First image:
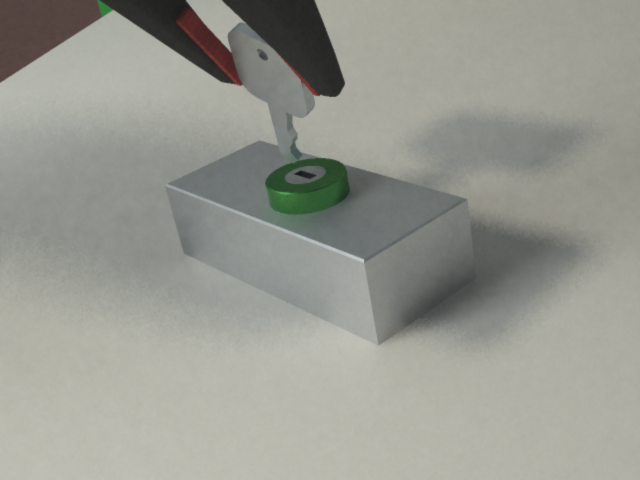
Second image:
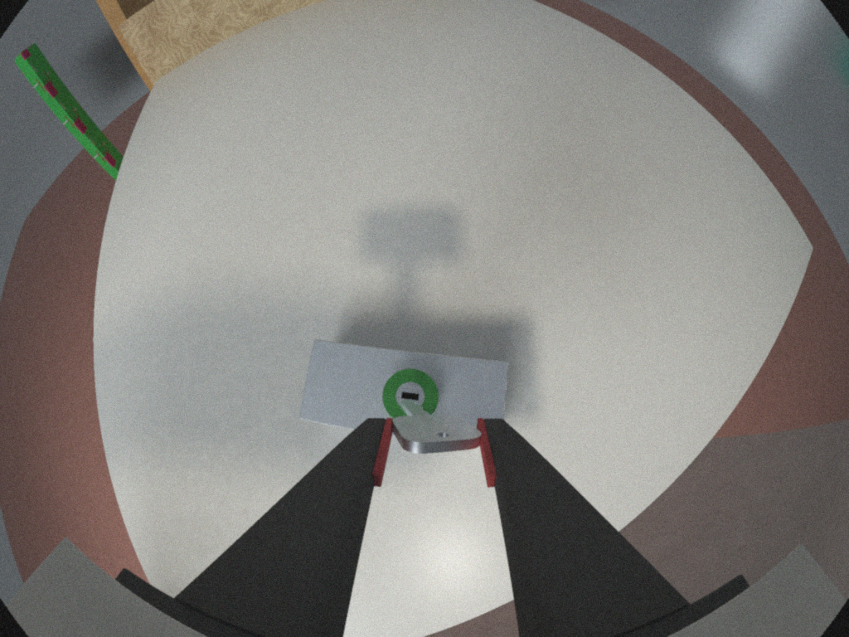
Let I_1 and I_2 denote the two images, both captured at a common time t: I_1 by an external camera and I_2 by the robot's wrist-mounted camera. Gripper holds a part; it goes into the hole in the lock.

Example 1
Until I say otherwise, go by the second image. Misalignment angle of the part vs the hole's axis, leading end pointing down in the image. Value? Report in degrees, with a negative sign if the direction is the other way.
-19
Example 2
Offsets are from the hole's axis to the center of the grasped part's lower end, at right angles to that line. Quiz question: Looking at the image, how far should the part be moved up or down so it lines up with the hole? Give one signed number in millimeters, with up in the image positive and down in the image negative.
+3.4 mm
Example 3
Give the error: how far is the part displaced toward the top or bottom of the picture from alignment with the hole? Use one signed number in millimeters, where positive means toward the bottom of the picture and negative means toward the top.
+3.4 mm
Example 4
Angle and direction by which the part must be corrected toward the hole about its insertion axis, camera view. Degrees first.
6° clockwise
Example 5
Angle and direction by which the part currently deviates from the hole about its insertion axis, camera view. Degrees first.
6° counterclockwise
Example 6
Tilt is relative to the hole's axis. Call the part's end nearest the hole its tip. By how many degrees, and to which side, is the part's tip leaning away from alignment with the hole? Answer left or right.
18 degrees, left
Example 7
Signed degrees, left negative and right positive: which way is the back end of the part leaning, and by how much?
+18°
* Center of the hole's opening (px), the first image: [305, 174]
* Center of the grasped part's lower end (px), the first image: [293, 159]
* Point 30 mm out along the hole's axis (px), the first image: [288, 88]
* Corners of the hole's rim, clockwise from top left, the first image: [293, 174], [301, 170], [317, 175], [309, 179]
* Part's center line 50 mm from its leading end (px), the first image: [265, 45]
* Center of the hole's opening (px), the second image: [410, 396]
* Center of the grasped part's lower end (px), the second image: [407, 402]
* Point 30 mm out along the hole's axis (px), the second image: [404, 389]
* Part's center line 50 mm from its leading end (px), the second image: [445, 442]
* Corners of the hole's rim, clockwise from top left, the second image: [402, 391], [419, 393], [418, 400], [401, 398]
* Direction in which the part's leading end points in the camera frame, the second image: [-0.28, -0.01, 0.96]
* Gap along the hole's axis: 6.9 mm
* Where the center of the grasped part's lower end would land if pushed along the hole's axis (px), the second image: [408, 403]
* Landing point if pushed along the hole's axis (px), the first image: [297, 178]
